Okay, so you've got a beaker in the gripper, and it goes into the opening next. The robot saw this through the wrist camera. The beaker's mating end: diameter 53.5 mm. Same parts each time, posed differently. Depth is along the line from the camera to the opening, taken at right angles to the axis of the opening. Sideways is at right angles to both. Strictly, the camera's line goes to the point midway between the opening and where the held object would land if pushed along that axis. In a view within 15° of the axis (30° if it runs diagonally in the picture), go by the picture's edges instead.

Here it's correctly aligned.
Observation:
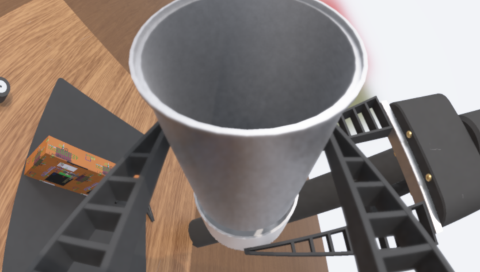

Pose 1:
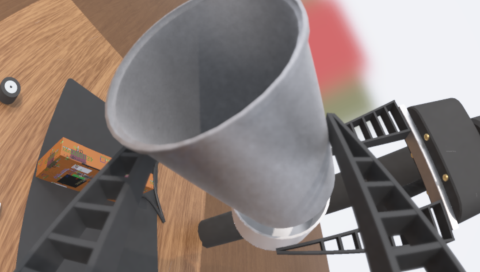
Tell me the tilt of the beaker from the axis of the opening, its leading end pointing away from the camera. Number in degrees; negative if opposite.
9

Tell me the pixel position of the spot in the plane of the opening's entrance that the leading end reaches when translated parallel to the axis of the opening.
(280, 188)

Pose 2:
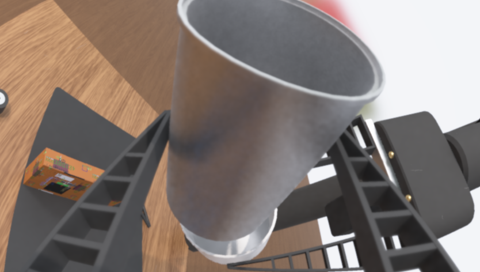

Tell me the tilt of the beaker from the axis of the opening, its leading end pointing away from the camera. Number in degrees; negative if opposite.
-5

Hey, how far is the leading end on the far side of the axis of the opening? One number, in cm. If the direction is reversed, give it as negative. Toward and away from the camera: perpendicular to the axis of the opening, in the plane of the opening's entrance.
0.2

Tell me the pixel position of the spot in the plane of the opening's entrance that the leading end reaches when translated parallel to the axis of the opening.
(222, 206)

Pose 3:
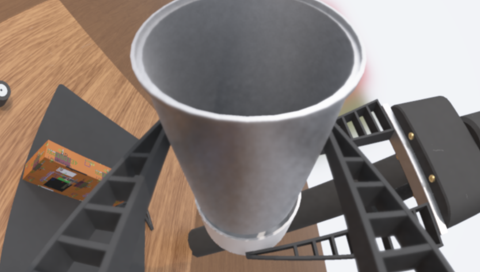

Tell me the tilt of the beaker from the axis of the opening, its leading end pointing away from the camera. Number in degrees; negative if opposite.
0

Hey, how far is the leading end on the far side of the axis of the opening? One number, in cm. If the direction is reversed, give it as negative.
-0.1

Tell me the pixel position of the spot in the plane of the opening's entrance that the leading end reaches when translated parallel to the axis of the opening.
(246, 189)

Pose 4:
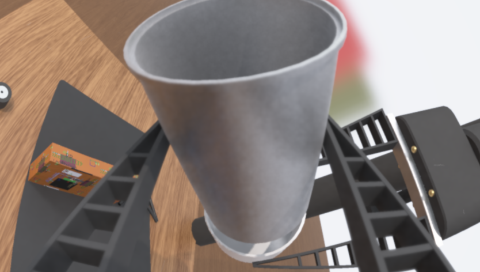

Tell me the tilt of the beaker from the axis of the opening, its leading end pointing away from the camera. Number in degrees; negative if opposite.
-10

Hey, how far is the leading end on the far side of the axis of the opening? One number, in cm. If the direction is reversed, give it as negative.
0.1

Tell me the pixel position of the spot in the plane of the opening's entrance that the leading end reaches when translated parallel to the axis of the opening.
(255, 203)

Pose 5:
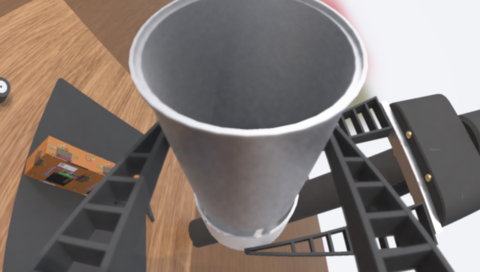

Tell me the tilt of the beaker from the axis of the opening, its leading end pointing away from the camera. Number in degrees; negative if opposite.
0

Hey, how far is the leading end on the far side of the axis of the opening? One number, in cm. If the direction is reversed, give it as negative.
0.0

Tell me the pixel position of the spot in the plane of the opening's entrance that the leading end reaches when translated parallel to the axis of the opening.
(246, 187)

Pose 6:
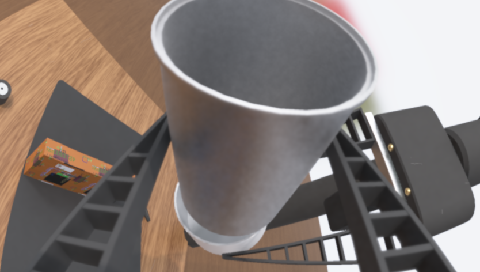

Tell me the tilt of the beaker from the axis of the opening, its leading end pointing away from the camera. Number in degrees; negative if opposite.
-3

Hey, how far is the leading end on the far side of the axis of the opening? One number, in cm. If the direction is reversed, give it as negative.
-0.2

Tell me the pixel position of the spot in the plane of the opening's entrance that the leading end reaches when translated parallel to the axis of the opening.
(233, 198)

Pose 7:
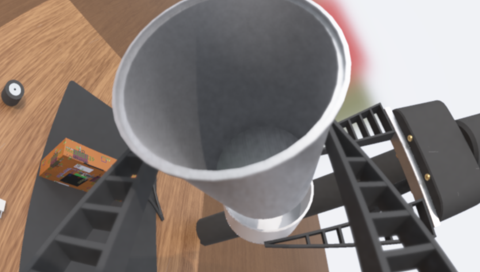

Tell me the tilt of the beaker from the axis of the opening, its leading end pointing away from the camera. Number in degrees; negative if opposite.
10

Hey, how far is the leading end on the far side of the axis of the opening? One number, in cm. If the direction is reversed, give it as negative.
-0.1

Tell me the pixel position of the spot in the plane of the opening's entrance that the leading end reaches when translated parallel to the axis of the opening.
(260, 186)
